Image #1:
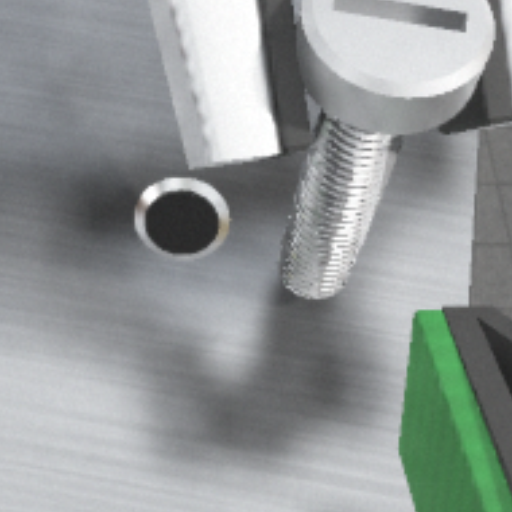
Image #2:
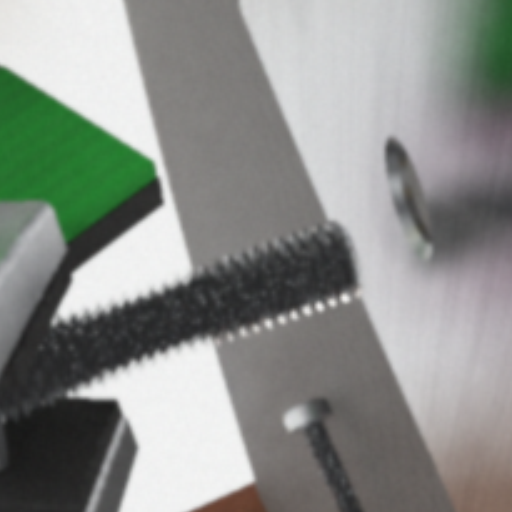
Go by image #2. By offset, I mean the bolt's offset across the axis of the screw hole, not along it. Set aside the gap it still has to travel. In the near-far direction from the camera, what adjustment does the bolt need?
Move it nearer the camera.
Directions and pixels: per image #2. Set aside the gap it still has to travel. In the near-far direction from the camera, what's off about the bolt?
It's too far from the camera.
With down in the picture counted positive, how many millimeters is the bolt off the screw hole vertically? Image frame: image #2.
3.5 mm
